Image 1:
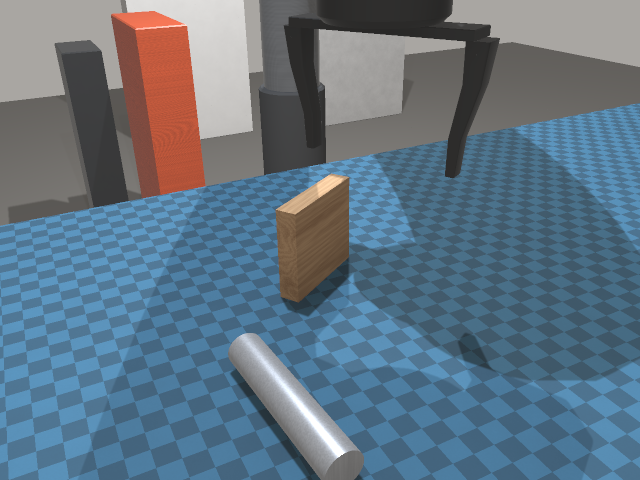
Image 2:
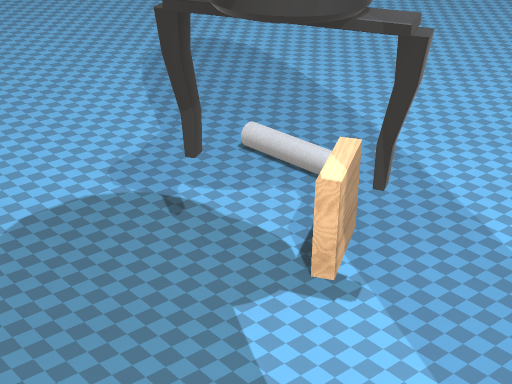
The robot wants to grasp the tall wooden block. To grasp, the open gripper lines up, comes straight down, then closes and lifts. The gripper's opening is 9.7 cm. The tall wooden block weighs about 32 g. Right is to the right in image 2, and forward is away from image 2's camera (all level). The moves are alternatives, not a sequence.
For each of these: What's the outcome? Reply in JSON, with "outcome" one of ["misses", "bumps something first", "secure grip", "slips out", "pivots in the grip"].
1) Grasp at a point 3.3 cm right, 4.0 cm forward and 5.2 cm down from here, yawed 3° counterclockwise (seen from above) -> {"outcome": "secure grip"}
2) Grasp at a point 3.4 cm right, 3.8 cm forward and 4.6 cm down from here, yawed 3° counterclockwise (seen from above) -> {"outcome": "secure grip"}
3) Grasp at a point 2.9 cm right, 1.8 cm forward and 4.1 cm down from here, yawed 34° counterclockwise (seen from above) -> {"outcome": "secure grip"}
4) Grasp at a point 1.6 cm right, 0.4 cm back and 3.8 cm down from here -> {"outcome": "misses"}
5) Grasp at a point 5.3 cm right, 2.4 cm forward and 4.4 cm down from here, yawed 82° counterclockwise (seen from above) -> {"outcome": "misses"}
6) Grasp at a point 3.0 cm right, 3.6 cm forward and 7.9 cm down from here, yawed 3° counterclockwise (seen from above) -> {"outcome": "bumps something first"}
